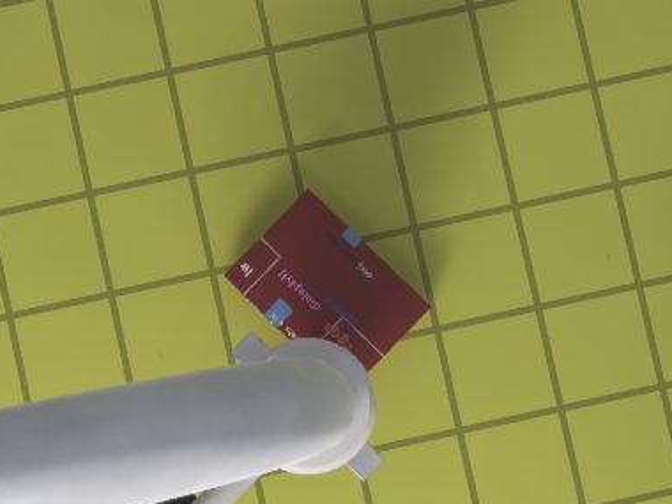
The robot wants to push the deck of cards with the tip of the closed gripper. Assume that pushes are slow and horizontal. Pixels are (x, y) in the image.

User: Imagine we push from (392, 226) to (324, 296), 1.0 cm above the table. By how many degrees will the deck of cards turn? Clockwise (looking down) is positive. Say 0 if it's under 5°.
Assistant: 0
